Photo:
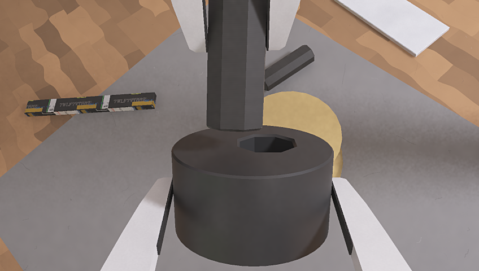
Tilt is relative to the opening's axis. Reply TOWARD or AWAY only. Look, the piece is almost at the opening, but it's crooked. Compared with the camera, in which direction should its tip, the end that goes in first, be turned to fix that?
AWAY
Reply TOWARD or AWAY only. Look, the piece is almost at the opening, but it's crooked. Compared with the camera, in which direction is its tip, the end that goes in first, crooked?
TOWARD
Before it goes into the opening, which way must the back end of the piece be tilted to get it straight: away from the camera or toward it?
The back end must be tilted 7° toward the camera.
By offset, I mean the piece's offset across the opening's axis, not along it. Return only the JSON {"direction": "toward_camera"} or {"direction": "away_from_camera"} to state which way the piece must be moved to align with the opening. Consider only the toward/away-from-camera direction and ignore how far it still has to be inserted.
{"direction": "away_from_camera"}
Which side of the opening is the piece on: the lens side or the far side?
the lens side
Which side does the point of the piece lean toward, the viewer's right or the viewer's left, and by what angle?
The viewer's left, 2°
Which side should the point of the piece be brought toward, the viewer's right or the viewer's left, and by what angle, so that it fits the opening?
The viewer's right, 2°
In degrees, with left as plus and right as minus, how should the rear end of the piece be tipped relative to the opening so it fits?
+2°
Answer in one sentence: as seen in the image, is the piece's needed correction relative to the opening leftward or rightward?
Its needed correction is rightward.
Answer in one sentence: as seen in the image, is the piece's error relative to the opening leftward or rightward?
Its error is leftward.
